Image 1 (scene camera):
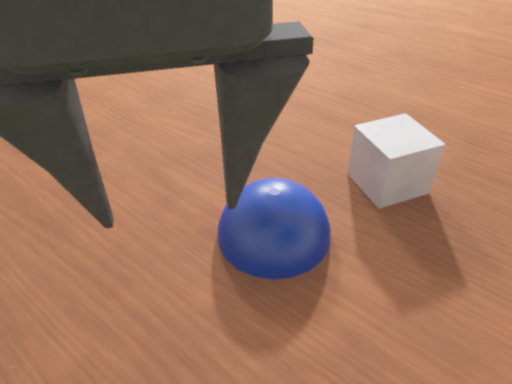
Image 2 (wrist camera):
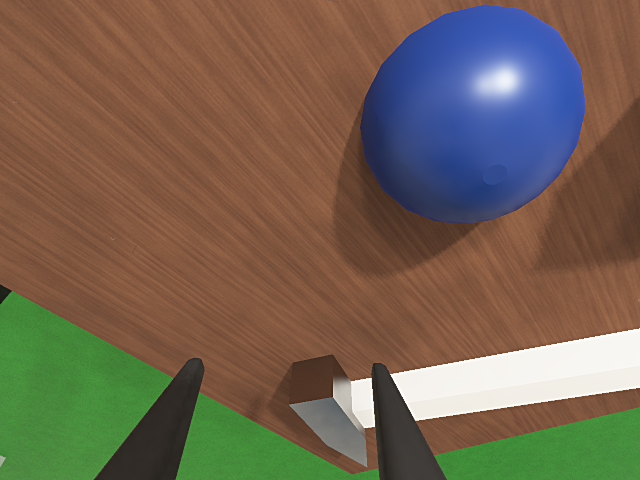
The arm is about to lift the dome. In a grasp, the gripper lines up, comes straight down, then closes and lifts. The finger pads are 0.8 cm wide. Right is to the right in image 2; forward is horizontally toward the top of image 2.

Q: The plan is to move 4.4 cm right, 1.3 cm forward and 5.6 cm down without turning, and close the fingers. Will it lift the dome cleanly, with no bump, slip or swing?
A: No
